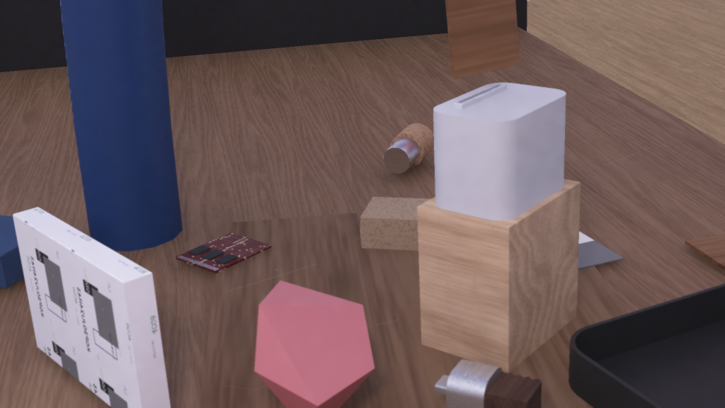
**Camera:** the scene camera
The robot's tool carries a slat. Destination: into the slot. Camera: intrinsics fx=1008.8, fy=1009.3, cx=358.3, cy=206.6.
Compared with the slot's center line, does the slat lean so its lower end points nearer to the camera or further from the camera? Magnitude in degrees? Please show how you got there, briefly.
If it were straight, the slat would be seen about 76° from end-on
It's seen about 79° from end-on
Its rear end leans 79 - 76 = 3° further from the camera, so its lower end points nearer to the camera
Final answer: nearer, 3°
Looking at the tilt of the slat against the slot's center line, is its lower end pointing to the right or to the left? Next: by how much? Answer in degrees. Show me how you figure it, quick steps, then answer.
Lower end at (486, 71)
30 mm back along its center line: (482, 15)
If it were straight, that would be at (486, 16)
The difference has a component of 4.4 px to the left
At about 1.9 px/mm, that's 4.4 / 1.9 = 2.3 mm
Its rear end leans asin(2.3 / 30) = 4° that way, so its lower end points to the right
Final answer: right, 4°
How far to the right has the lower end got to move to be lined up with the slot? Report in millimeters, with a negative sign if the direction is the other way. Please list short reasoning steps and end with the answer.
Lower end at (486, 71), slot at (480, 93)
Gap along the axis ≈ 10.6 mm
Pushed straight in, it lands at (486, 90)
Its miss has a component of 6.2 px to the right
Scale that way ≈ 1.86 px/mm
Offset = 6.2 / 1.86 = 3.3 mm
Final answer: -3.3
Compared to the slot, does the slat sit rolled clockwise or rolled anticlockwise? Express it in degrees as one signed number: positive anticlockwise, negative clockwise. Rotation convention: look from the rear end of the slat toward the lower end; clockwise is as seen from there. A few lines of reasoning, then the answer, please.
Across its lower end, its midline runs from (453, 79) to (518, 64)
Matched to the slot, that would run from (465, 80) to (507, 63)
So it's rolled about 23° clockwise
Final answer: -23
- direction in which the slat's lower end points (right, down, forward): [0.12, 0.94, 0.30]
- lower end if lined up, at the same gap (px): (480, 74)
